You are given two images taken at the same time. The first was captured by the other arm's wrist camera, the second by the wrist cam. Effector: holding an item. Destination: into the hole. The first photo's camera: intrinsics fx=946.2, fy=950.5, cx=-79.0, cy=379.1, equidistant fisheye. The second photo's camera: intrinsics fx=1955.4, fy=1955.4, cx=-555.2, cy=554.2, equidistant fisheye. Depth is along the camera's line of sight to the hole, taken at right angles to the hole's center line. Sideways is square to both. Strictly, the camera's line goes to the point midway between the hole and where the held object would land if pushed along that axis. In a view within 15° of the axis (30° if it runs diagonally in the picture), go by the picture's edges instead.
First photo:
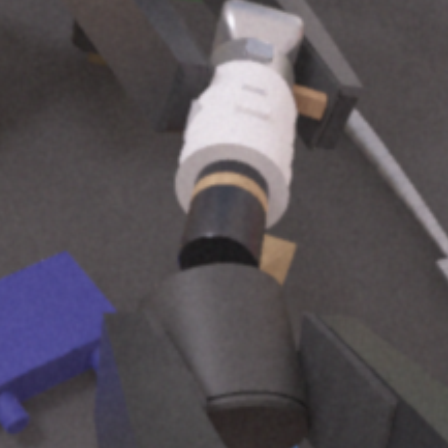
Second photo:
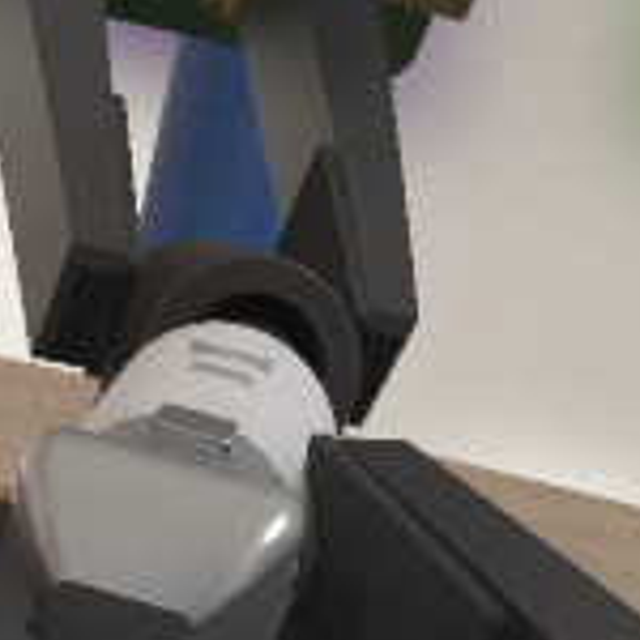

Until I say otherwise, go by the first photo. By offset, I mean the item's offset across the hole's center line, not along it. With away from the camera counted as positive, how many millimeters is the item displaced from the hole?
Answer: 2 mm
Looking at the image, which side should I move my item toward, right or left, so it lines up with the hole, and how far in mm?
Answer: Left, 3 mm
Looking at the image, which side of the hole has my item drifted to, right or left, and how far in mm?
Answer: Right, 3 mm
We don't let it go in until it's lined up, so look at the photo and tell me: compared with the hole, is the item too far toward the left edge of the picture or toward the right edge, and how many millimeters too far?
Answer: Toward the right edge, 3 mm
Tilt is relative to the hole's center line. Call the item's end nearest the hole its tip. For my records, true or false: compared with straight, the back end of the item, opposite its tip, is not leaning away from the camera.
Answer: False
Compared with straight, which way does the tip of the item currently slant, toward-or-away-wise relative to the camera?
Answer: Toward the camera
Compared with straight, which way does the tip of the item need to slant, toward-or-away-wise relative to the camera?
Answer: Away from the camera
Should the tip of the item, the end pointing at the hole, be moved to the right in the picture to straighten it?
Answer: Yes
